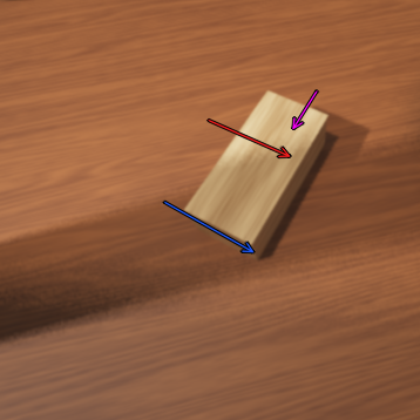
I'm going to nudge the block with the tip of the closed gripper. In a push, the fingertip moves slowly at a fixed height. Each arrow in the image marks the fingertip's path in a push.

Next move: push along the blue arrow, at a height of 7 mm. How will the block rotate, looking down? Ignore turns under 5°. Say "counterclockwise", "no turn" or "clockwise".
counterclockwise
